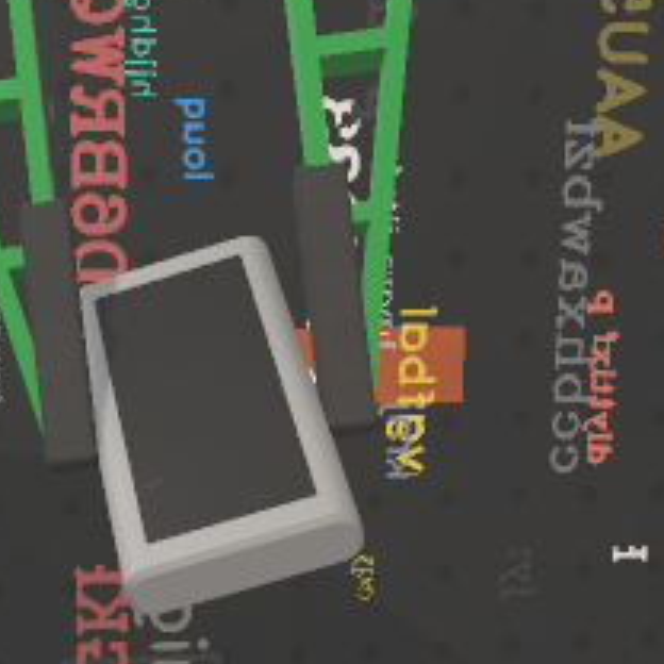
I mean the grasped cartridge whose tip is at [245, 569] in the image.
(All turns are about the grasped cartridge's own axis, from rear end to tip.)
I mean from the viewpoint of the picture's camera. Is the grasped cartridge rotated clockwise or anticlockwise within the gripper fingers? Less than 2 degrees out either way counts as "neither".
anticlockwise

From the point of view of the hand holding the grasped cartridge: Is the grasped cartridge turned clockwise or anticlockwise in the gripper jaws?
clockwise
